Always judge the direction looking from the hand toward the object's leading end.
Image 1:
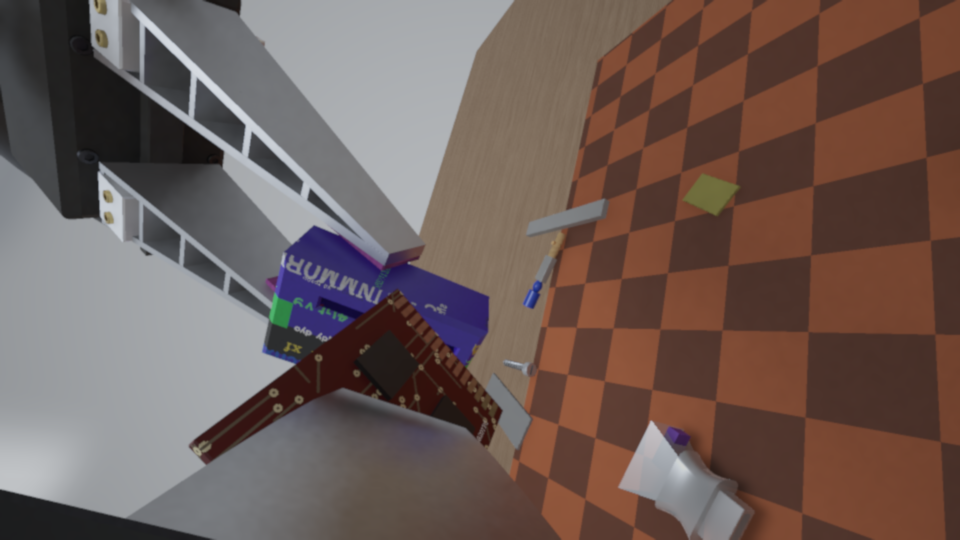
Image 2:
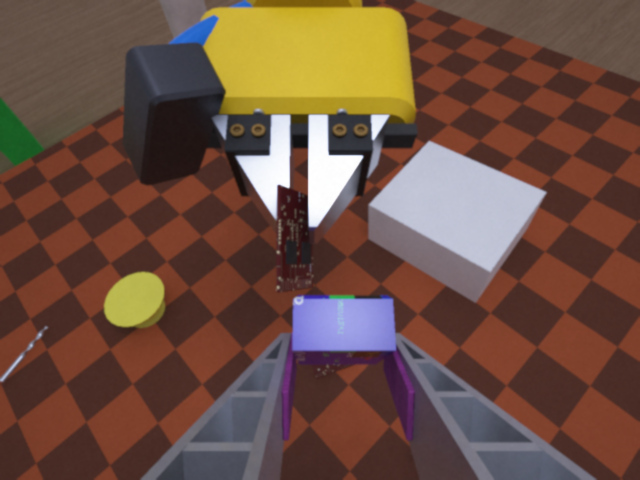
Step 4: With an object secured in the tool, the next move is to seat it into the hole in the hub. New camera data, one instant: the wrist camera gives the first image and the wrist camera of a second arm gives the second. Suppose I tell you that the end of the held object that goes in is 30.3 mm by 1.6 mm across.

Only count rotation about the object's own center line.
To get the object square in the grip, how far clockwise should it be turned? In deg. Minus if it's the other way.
-21.4

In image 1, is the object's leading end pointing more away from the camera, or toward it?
away
